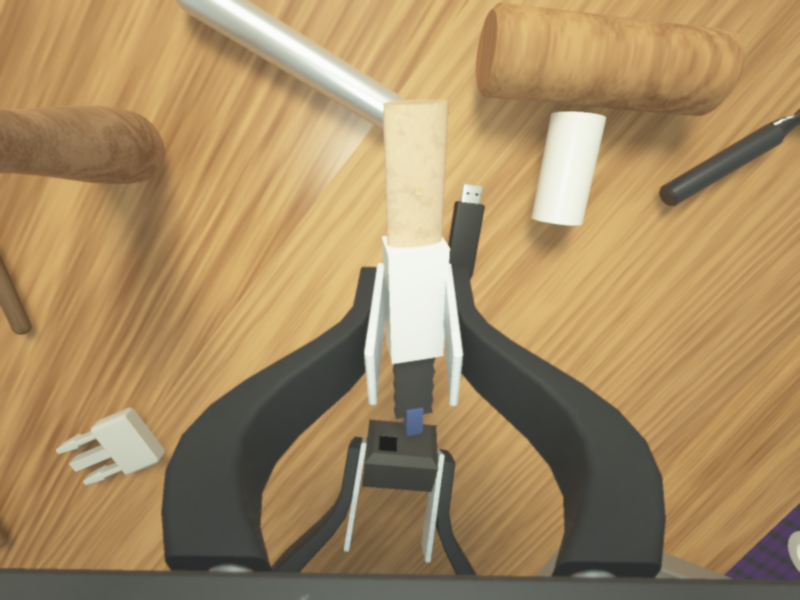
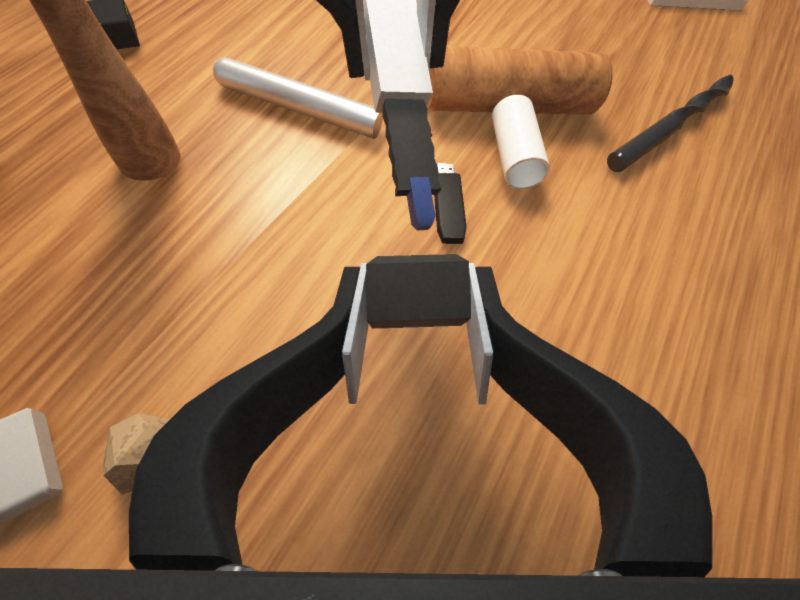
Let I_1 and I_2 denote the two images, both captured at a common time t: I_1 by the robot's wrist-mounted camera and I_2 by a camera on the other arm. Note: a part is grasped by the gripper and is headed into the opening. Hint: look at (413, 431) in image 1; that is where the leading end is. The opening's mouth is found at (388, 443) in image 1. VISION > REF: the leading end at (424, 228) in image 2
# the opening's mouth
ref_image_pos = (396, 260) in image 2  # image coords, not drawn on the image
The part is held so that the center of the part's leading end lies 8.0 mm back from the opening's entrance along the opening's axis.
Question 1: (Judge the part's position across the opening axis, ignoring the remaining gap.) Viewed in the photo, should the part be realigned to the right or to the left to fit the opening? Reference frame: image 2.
Left
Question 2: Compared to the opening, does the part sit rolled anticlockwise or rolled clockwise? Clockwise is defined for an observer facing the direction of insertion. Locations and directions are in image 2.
anticlockwise
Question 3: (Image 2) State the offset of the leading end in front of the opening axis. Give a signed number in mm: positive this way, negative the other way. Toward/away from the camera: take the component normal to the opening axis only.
0
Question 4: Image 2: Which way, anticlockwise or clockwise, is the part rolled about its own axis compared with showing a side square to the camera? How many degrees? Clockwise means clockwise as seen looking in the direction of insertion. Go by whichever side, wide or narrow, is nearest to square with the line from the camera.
anticlockwise, 20°
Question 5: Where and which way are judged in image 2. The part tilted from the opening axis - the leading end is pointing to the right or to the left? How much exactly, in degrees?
right, 7°
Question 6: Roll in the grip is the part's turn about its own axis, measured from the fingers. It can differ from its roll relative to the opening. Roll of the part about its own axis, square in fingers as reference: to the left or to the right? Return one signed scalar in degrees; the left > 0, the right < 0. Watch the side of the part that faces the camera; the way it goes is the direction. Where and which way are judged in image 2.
-13
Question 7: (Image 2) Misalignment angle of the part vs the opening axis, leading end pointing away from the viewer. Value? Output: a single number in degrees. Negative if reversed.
0
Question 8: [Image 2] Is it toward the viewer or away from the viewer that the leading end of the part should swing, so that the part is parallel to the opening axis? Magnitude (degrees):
0°
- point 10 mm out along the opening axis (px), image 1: (390, 424)
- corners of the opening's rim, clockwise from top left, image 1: (380, 435), (396, 436), (396, 451), (378, 449)
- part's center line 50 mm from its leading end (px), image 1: (414, 305)
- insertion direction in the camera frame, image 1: [-0.12, 0.81, 0.58]
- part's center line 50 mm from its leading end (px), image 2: (395, 55)
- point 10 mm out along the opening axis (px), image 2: (395, 222)
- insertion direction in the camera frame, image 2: [0.04, 0.99, -0.17]
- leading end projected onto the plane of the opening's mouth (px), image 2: (425, 258)
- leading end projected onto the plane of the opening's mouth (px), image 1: (410, 446)
